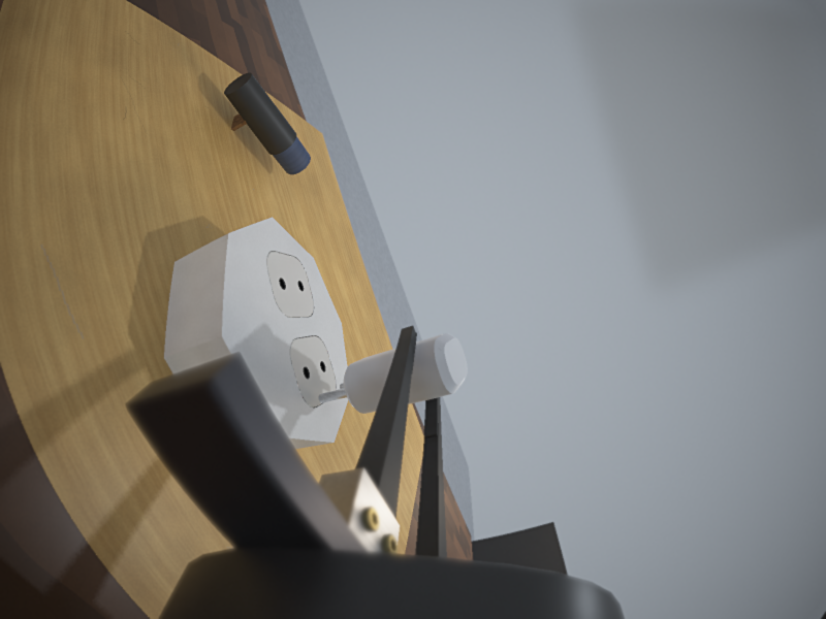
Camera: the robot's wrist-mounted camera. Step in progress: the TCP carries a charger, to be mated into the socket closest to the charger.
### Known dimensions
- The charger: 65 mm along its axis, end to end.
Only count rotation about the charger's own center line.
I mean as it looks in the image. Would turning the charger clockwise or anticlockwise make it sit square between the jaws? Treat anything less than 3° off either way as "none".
Anticlockwise

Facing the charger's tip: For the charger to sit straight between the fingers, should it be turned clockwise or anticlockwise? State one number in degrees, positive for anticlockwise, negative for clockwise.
-18.3
